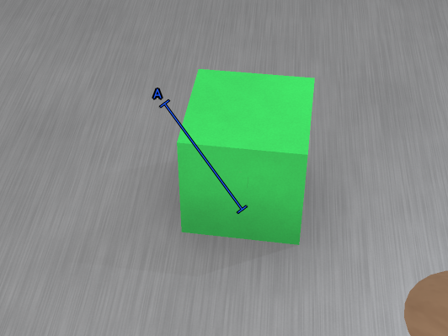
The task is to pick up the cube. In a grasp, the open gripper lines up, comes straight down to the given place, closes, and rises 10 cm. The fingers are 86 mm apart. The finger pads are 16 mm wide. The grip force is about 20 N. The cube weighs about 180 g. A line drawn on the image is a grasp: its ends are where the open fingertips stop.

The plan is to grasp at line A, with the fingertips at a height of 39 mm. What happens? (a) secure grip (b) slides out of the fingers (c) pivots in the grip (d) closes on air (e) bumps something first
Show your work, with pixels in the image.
Open fingertips: (164, 103) and (242, 209)
Way in: clear.
The fingers overlap it by 20 mm from their tips.
They meet a corner or a slope.
That's too steep for friction to hold.
Answer: b
